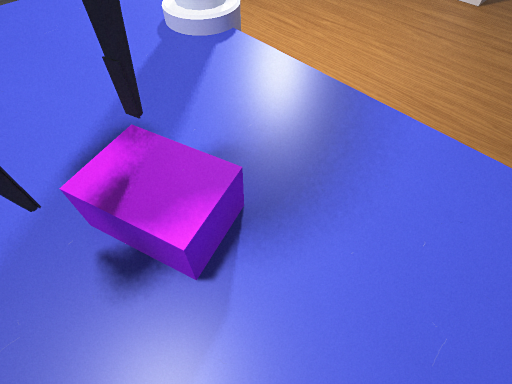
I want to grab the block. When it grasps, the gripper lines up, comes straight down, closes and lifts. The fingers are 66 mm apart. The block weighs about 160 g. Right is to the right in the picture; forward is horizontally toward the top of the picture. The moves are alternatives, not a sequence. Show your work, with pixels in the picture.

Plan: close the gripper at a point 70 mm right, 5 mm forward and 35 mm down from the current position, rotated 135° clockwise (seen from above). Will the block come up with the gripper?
Open fingertips: (219, 151) and (250, 234)
Their height above the table: 20 mm
Way in: clear.
The fingers overlap it by 18 mm from their tips.
They meet a corner or a slope.
That's too steep for friction to hold.
Answer: No

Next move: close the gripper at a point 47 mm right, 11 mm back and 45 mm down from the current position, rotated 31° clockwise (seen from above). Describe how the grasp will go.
Open fingertips: (141, 247) and (241, 196)
Their height above the table: 10 mm
Way in: a finger hits the block at (123, 220).
Answer: A finger hits the block on the way in.

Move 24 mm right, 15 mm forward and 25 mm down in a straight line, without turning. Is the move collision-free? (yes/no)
Path of the gripper's tip: (88, 154) to (155, 165)
Height above the table: 55 mm to 31 mm
After 27 mm, a finger hits the block at (102, 210).
Answer: no

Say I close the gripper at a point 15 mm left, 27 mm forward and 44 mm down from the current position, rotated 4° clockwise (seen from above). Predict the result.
Open fingertips: (68, 206) and (143, 141)
Their height above the table: 11 mm
Way in: clear.
Between the pads: nothing. They close 4 mm to the side of it.
Answer: The fingers miss it, and close on air.

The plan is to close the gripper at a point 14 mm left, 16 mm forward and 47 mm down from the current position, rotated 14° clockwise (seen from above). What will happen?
Open fingertips: (58, 218) and (147, 158)
Their height above the table: 9 mm
Way in: a finger hits the block at (132, 125).
Answer: A finger hits the block on the way in.

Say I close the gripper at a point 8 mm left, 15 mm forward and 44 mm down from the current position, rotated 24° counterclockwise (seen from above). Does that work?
Open fingertips: (95, 229) and (128, 148)
Their height above the table: 11 mm
Way in: clear.
The fingers overlap it by 27 mm from their tips.
They meet a corner or a slope.
That's too steep for friction to hold.
Answer: No
